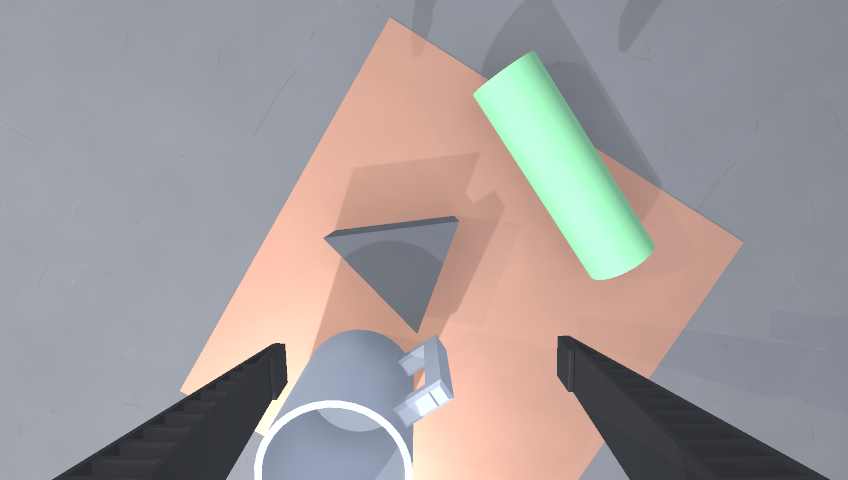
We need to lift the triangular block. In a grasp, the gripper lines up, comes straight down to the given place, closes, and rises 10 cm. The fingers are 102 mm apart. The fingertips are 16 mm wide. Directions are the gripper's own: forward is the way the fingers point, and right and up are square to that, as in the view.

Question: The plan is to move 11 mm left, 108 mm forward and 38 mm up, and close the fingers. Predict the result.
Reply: It's held firmly, and lifts cleanly.

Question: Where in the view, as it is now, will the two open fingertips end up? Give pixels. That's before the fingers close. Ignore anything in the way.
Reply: (314, 229) and (485, 225)

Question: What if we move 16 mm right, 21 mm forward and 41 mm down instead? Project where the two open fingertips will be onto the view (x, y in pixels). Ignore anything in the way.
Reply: (342, 432) and (576, 426)

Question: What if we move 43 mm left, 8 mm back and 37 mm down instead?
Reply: (172, 469) and (446, 461)

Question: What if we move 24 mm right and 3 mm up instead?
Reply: (351, 353) and (620, 346)

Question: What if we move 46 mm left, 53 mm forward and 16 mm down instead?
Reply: (225, 354) and (432, 348)

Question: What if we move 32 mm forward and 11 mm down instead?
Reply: (308, 356) and (535, 350)

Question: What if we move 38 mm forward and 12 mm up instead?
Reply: (308, 304) and (532, 298)

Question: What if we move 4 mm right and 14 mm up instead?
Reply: (296, 327) and (568, 320)

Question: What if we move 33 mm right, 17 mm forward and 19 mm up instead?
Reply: (377, 300) and (626, 294)
